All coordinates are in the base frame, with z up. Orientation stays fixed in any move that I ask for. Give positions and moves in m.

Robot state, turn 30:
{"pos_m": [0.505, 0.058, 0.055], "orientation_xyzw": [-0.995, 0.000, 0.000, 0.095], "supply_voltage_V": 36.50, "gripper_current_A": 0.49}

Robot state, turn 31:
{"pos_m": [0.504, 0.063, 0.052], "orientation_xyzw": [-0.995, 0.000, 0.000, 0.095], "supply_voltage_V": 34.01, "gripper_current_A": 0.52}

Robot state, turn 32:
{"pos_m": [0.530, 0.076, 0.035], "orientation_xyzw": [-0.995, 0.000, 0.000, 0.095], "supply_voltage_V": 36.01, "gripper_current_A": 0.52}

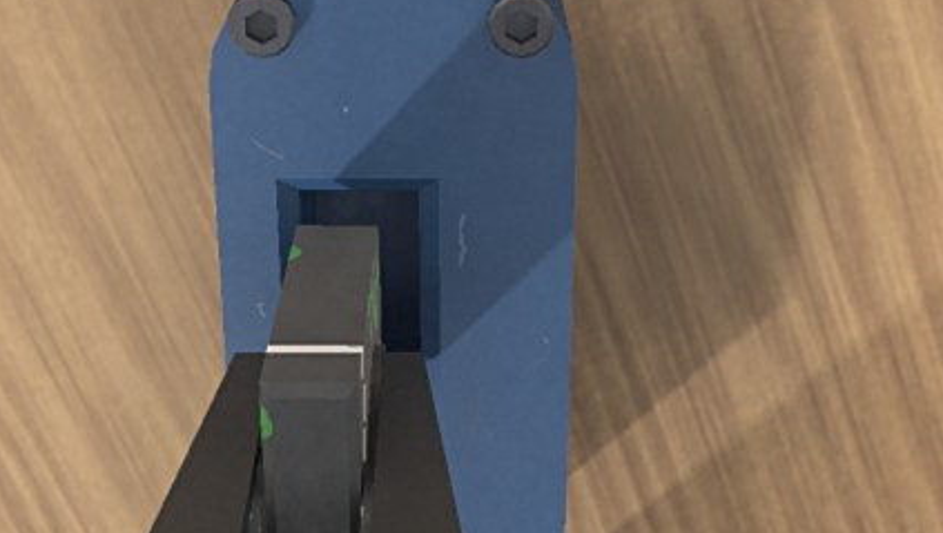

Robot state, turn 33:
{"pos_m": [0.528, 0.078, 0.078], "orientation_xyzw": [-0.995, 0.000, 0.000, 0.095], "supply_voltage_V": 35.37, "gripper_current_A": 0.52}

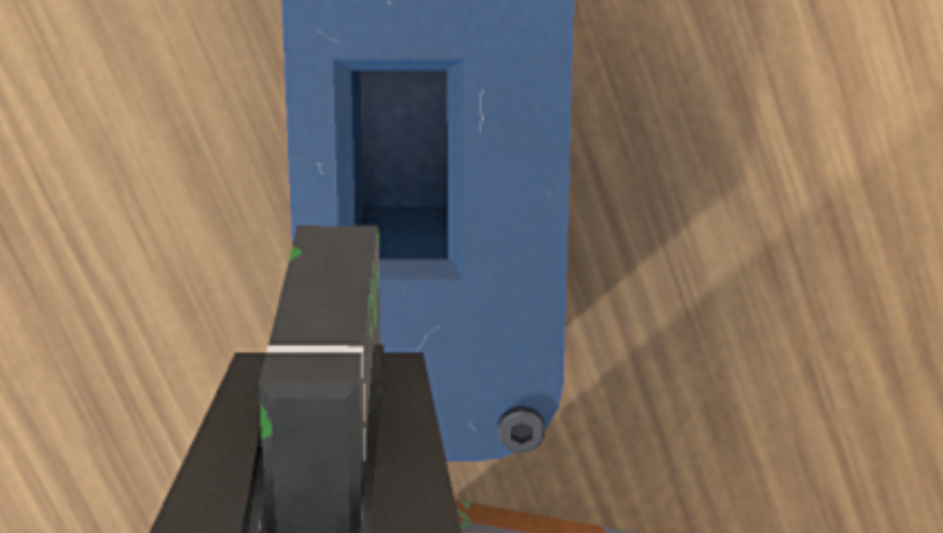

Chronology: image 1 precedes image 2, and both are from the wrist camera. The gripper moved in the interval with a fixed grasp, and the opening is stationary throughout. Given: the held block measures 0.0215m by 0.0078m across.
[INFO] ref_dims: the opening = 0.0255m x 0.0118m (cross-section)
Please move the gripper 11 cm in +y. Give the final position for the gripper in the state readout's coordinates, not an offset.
[0.528, 0.188, 0.078]
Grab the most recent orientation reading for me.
[-0.995, 0.000, 0.000, 0.095]
